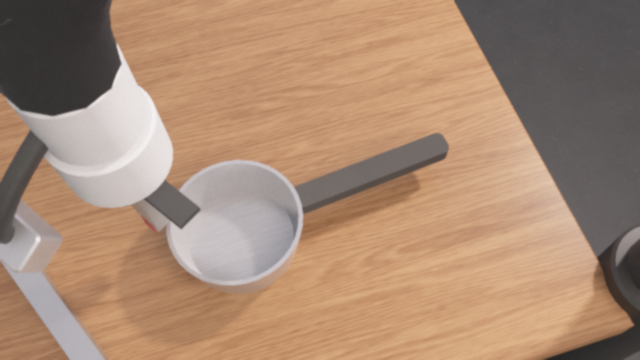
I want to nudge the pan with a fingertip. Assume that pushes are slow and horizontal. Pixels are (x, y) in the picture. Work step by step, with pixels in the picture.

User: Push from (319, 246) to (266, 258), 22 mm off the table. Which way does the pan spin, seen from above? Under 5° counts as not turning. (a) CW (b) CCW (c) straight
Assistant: Center of mass: (254, 226)
Looking along the push, its line passes 34 mm left of the center of mass.
Pushing on the left turns it clockwise.
Answer: a
